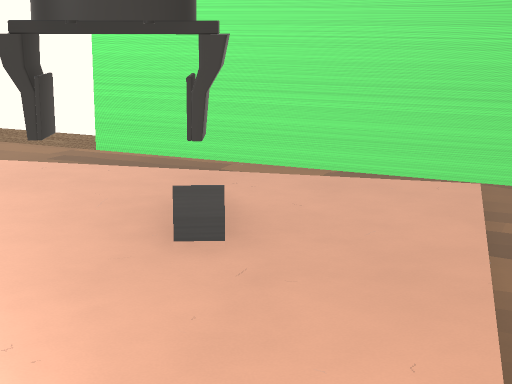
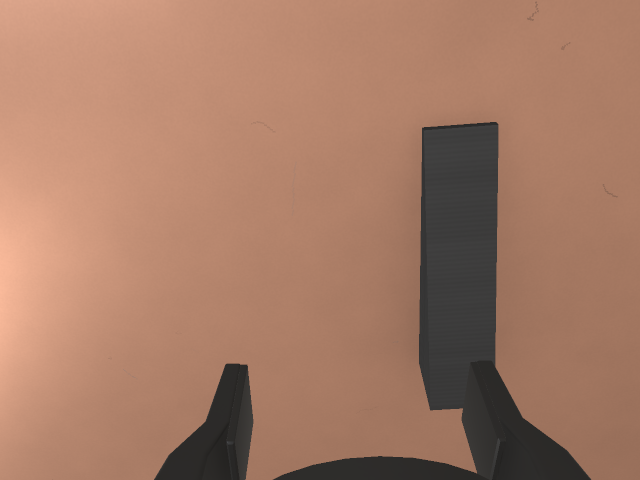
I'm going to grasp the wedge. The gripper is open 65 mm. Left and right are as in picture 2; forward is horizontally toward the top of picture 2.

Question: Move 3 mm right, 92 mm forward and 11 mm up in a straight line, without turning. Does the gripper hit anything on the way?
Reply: No.
